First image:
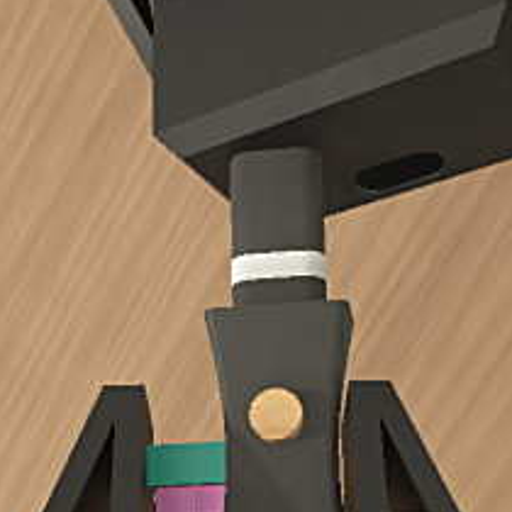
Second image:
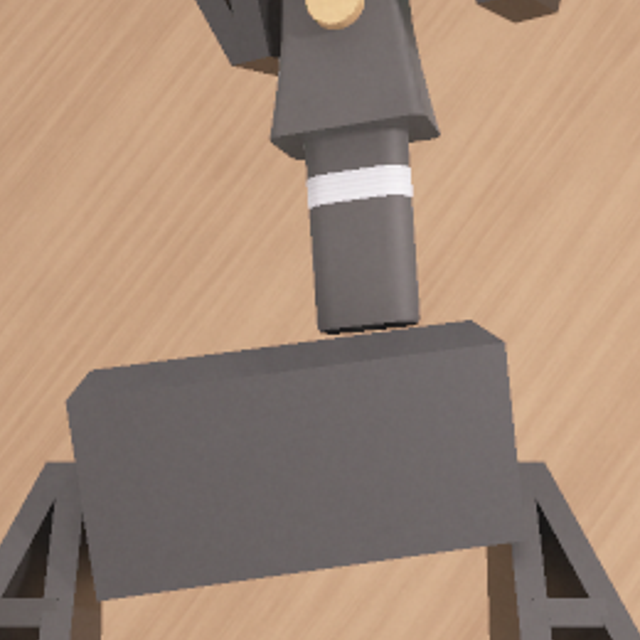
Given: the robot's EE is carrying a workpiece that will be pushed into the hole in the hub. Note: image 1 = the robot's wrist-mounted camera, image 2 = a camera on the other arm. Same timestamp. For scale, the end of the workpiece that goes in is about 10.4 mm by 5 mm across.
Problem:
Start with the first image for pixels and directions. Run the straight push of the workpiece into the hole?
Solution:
Not yet. Tilt the workpiece's back end 8° closer to the camera, pivoting on its tip. Turn it 21° counterclockwise, as seen from its back end. Move the workpiece 13.9 mm right and 5.6 mm farther from the camera. Then guide it straight in.
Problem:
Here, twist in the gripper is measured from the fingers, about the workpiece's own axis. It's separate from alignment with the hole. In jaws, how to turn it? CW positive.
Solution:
+9°
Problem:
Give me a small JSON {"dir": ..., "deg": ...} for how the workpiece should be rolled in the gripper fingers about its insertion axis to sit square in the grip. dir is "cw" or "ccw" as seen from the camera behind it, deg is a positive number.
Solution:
{"dir": "cw", "deg": 9}
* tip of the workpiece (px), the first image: (275, 158)
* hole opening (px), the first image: (399, 173)
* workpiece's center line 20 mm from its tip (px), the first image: (280, 328)
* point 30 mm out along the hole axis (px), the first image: (416, 414)
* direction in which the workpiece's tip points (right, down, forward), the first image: [-0.02, -0.97, 0.23]
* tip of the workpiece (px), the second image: (368, 328)
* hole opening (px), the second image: (262, 347)
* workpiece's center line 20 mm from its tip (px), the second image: (354, 125)
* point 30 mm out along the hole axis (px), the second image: (223, 58)
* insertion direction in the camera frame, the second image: [0.13, 0.98, 0.15]
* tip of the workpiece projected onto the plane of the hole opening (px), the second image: (369, 333)
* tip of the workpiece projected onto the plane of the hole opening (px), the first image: (275, 154)
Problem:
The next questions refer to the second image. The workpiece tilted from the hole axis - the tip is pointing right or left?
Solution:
left
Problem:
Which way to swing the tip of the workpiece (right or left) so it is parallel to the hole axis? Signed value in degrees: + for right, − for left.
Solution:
3
